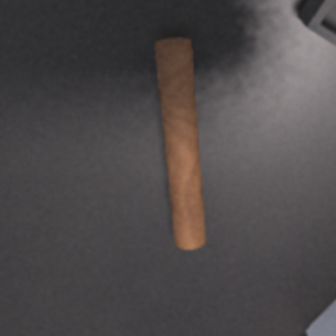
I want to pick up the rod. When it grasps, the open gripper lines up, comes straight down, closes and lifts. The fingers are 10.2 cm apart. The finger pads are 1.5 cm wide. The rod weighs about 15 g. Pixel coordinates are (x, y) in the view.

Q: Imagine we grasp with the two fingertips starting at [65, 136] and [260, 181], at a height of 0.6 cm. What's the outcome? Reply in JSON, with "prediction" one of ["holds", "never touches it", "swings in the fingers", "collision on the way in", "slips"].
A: {"prediction": "holds"}
